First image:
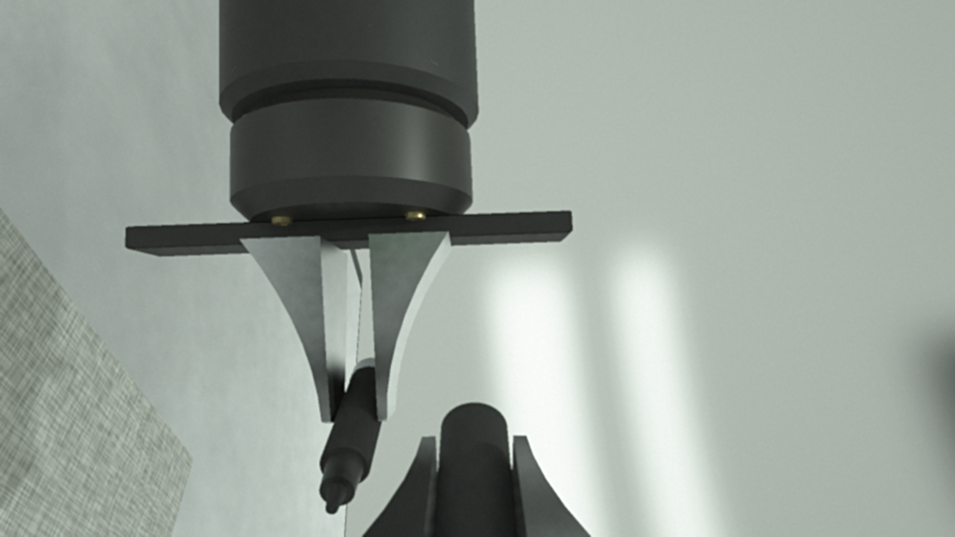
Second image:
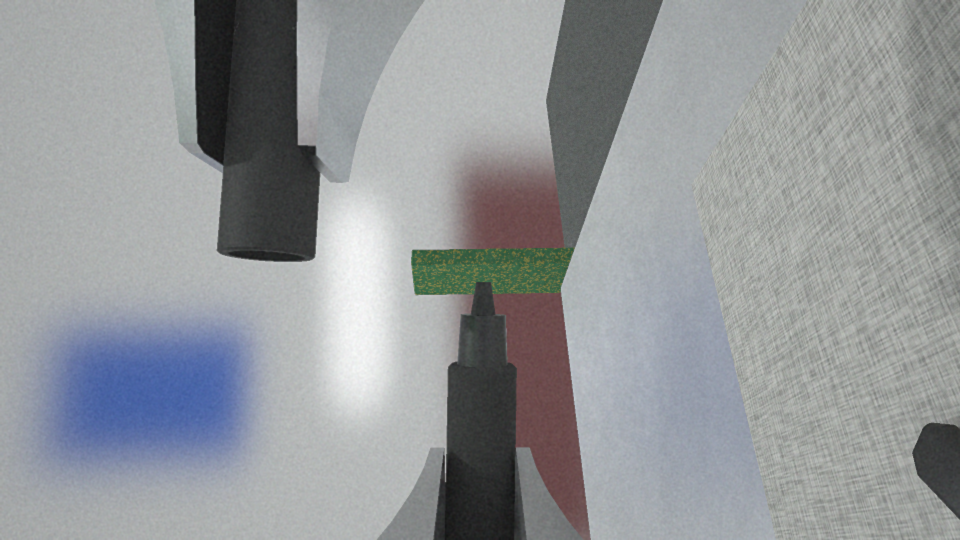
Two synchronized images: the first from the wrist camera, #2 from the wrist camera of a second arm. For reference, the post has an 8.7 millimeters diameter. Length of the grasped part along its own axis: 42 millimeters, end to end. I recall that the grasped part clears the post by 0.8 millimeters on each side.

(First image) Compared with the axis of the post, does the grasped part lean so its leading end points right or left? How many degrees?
1° left
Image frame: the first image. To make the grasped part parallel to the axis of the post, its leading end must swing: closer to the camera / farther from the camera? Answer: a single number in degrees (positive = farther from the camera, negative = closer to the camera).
5
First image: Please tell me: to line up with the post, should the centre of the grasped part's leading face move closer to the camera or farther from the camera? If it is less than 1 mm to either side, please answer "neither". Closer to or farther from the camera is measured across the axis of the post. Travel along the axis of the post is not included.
Farther
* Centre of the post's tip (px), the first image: (331,509)
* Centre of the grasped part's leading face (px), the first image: (474,428)
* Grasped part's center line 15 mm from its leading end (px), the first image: (474,485)
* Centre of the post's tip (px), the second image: (483,281)
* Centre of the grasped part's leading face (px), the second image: (267,256)
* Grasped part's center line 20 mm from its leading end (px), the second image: (276,118)
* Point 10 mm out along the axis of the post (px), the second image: (484,224)
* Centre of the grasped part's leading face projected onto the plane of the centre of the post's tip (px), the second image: (266,277)
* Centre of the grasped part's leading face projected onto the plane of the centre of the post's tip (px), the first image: (474,420)
